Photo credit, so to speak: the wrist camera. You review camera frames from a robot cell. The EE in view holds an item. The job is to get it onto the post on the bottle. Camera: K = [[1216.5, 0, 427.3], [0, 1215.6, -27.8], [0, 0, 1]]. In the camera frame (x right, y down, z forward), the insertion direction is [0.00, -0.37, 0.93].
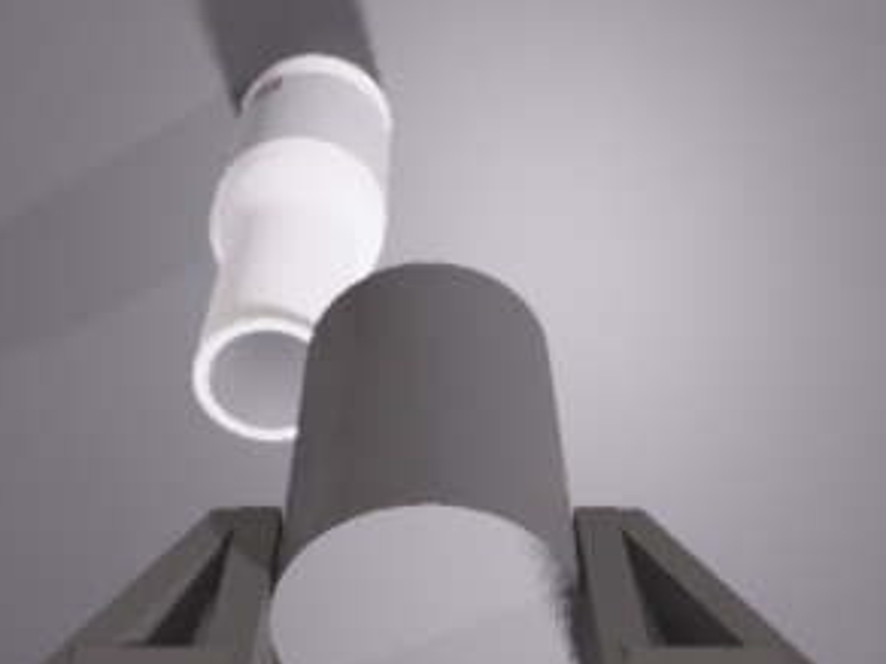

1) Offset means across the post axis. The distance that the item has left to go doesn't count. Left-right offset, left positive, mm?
-12.4 mm

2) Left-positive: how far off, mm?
-12.4 mm

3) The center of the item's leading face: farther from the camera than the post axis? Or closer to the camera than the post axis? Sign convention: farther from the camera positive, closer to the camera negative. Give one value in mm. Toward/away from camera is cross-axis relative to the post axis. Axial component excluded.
-10.6

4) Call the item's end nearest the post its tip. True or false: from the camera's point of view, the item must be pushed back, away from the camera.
True

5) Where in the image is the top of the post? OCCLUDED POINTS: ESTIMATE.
(269, 381)

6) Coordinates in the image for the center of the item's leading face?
(427, 361)

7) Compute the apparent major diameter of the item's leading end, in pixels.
242

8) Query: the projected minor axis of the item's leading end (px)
195

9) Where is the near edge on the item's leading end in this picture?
(440, 260)

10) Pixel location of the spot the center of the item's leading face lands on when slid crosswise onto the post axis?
(256, 457)

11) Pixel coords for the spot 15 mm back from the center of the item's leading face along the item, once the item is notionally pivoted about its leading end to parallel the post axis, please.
(427, 517)

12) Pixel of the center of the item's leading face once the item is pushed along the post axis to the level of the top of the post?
(427, 290)
